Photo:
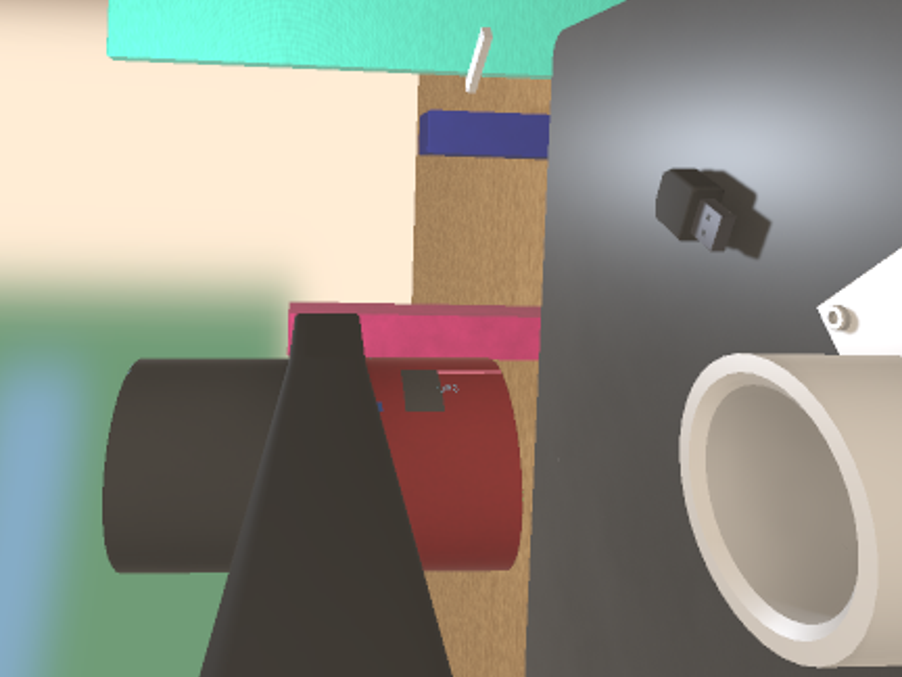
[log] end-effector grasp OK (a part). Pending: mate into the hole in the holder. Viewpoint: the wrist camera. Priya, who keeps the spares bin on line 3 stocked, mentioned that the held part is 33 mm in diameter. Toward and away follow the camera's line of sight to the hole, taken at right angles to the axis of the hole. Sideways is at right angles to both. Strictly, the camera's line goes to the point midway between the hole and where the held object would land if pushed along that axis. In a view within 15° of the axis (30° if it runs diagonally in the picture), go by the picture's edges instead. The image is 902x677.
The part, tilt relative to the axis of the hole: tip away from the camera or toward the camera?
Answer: toward
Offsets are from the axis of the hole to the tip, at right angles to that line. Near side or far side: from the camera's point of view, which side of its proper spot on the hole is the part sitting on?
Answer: Far side
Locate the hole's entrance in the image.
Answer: (758, 496)
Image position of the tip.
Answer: (496, 458)
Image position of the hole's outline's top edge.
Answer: (734, 385)
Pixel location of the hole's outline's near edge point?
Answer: (839, 500)
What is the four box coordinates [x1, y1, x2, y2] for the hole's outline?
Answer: [695, 384, 845, 624]
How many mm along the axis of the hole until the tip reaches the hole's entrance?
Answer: 40.2 mm
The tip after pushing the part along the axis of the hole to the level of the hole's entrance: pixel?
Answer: (724, 459)
